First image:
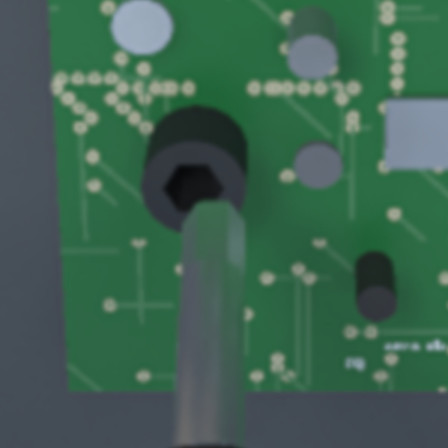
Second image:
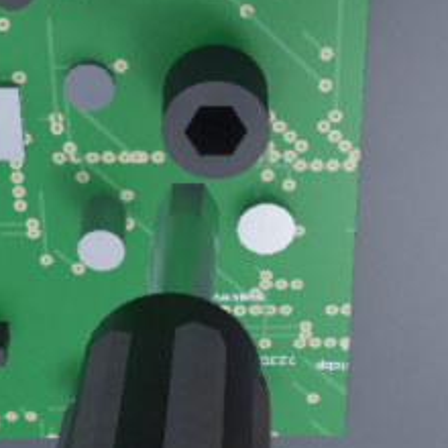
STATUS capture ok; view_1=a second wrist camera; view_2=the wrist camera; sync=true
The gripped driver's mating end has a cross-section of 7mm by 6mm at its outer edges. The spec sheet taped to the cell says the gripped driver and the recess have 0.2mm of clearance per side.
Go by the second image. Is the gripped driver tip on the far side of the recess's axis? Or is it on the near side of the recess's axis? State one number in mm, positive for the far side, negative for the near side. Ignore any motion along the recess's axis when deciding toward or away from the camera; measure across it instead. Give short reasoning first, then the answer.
The second image: tip at (188, 207), recess at (215, 131)
The first image: tip at (214, 220), recess at (193, 188)
Let g be the gap along the axis, d the offset away from the second image's camera, and s the offset to the right in the second image
s ≈ -3.1 mm
In the second image it looks 8.3 mm out along the axis: 0.48 g + 0.88 d + 0.01 s = 8.3
In the first image it looks 3.3 mm out along the axis: 0.51 g - 0.86 d + 0.09 s = 3.3
Solving: g = 12.0 mm, d = 2.9 mm
Answer: 2.9
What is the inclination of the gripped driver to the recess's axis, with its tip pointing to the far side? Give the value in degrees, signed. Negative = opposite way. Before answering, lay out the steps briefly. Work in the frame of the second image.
If it were straight, the gripped driver would be seen about 31° from end-on
It's seen about 22° from end-on
Its rear end leans 31 - 22 = 9° to the near side, so its tip points to the far side
Answer: 9
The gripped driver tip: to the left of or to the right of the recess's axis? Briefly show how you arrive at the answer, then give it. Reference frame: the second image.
Tip at (188, 207), recess at (215, 131)
Gap along the axis ≈ 12.0 mm
Pushed straight in, it lands at (189, 153)
Its miss has a component of 26.3 px left
Scale that way ≈ 8.59 px/mm
Offset = 26.3 / 8.59 = 3.1 mm
Answer: Left
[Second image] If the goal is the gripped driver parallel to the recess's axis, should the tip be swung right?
No
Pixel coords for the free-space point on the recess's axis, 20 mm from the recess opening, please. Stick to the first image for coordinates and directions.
(182, 283)
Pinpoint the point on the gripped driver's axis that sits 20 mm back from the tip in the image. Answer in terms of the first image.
(210, 351)
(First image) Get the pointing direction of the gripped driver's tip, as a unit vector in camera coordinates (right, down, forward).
[-0.03, -0.47, 0.88]
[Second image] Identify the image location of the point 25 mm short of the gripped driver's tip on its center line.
(178, 304)
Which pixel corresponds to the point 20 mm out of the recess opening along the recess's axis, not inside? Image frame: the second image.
(216, 223)
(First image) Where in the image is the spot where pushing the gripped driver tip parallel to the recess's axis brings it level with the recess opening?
(218, 167)
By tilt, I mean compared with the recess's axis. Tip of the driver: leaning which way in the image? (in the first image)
Left
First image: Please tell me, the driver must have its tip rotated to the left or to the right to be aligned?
To the right.
